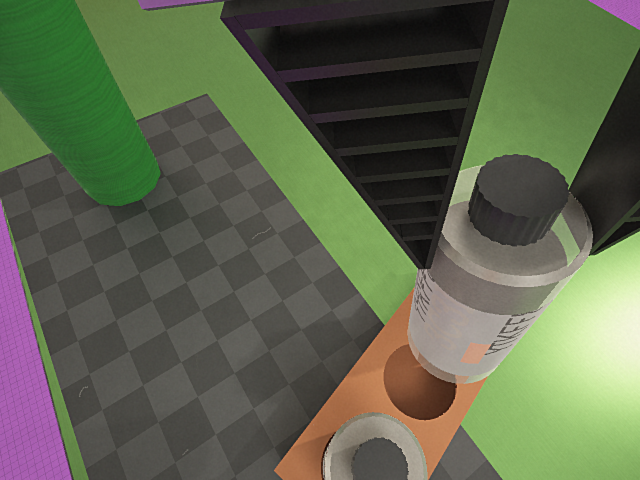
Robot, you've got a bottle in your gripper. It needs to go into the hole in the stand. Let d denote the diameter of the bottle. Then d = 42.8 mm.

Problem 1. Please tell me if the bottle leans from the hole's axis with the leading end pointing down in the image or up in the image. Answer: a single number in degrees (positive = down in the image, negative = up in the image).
5

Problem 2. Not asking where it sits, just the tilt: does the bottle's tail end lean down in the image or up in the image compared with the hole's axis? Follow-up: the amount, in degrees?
5° up

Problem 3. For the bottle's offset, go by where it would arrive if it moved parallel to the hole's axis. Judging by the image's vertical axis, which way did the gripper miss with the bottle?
Up

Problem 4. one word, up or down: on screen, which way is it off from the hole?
up

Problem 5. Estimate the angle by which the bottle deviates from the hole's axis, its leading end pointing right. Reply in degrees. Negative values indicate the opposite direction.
7

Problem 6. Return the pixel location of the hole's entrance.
(420, 379)

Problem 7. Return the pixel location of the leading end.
(453, 337)

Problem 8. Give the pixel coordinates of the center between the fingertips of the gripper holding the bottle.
(497, 237)

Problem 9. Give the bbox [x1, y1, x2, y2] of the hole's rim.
[383, 343, 456, 420]

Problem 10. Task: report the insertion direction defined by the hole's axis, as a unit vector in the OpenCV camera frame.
[-0.03, 0.51, 0.86]

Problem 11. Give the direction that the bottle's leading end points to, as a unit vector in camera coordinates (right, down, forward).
[0.10, 0.58, 0.81]

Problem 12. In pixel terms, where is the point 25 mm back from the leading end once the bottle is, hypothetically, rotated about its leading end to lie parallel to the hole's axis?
(472, 320)

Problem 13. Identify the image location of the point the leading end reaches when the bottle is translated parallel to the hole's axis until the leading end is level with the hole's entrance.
(419, 369)
